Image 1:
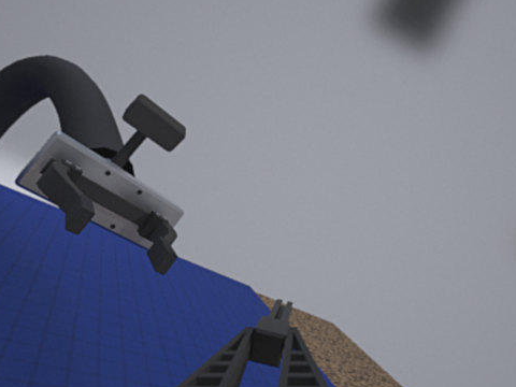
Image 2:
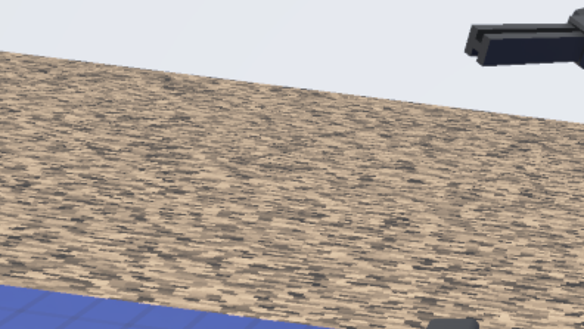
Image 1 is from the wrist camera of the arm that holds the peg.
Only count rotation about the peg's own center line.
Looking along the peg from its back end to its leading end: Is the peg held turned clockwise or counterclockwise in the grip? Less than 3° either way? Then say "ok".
clockwise
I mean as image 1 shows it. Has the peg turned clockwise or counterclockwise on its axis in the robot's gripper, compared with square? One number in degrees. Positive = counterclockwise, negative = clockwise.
-12.3
